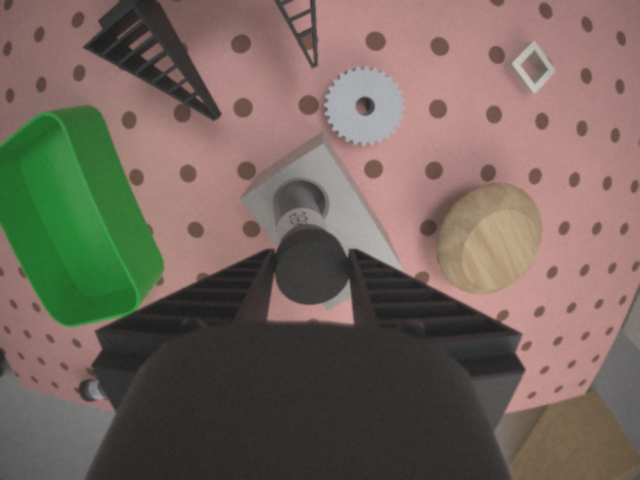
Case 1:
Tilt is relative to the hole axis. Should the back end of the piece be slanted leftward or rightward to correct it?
It should be slanted leftward.

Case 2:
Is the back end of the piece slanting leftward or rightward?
It slants rightward.

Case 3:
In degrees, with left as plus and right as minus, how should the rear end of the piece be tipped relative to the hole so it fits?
+10°

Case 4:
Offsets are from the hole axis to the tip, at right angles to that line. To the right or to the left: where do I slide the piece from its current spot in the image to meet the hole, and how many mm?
To the right, 3.7 mm

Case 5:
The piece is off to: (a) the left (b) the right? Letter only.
a
